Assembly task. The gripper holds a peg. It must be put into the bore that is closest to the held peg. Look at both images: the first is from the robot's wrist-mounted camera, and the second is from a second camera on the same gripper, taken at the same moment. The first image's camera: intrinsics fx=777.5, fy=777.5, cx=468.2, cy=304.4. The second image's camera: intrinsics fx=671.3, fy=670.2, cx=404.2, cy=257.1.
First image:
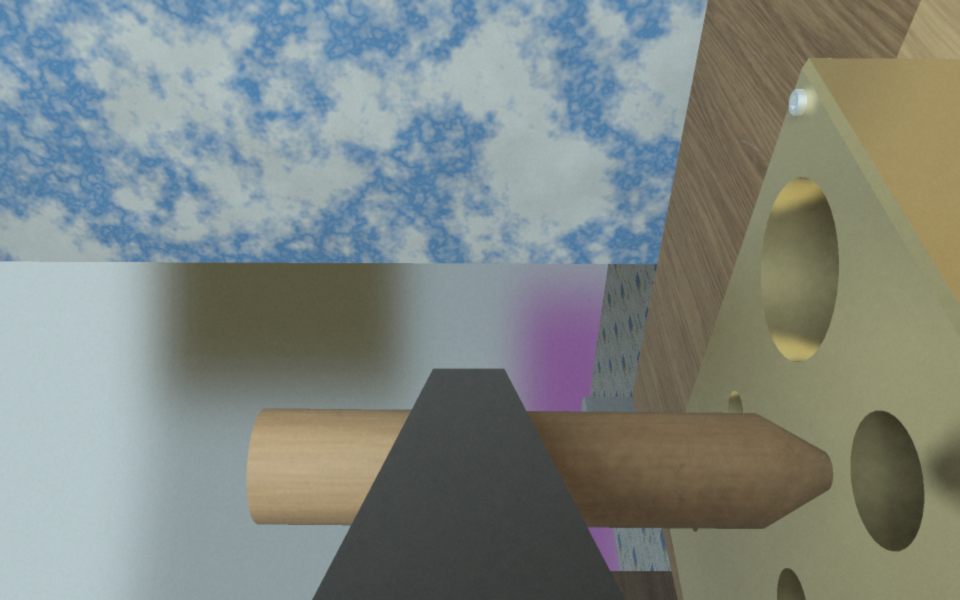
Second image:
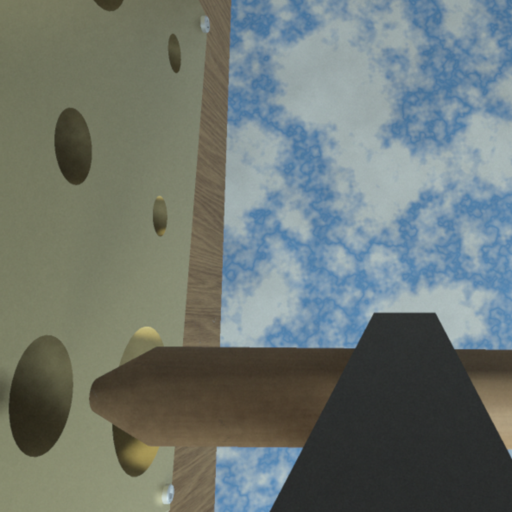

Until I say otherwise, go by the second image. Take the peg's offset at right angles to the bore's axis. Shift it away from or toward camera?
Toward
